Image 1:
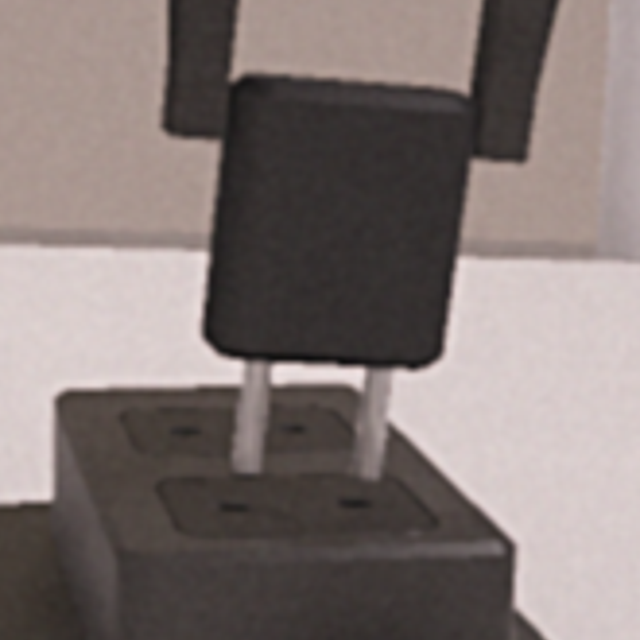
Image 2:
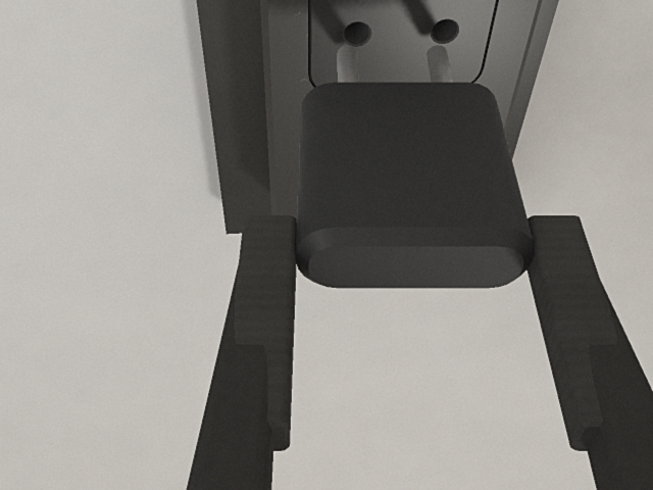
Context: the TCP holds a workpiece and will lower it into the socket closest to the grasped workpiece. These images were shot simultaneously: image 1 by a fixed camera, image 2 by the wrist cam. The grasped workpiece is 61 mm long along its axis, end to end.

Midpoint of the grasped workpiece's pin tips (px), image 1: (305, 475)
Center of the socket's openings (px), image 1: (293, 504)
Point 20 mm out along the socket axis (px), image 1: (296, 377)
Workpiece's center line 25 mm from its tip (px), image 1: (325, 318)
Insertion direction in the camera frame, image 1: [-0.01, 0.98, 0.19]
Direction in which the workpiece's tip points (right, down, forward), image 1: [-0.10, 0.97, 0.23]
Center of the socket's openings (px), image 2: (401, 32)
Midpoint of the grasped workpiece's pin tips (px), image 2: (392, 52)
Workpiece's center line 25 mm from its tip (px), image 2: (400, 126)
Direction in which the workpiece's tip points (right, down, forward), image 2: [0.00, -0.73, 0.68]
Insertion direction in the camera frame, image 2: [-0.08, -0.77, 0.64]
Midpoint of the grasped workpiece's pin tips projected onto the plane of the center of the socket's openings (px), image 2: (389, 42)
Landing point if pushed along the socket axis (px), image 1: (304, 499)
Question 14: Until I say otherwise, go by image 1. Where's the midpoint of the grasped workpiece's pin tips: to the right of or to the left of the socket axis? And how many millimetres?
Right, 1.8 mm
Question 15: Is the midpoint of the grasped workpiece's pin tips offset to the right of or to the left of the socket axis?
Right
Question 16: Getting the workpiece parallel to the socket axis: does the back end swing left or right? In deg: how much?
Left, 5°
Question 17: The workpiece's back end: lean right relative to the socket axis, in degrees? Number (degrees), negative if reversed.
5
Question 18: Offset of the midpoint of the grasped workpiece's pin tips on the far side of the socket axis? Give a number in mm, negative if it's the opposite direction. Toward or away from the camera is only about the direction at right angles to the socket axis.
2.7
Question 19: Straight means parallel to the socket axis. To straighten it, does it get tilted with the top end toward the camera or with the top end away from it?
Top away
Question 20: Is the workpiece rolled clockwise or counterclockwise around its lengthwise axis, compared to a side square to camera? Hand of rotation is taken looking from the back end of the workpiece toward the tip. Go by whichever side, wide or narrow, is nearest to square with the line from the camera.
Counterclockwise
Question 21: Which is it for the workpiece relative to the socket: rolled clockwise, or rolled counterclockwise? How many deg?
Counterclockwise, 1°
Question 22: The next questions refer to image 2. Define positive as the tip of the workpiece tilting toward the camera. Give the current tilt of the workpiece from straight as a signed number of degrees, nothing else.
-4
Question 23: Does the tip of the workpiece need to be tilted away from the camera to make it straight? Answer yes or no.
no
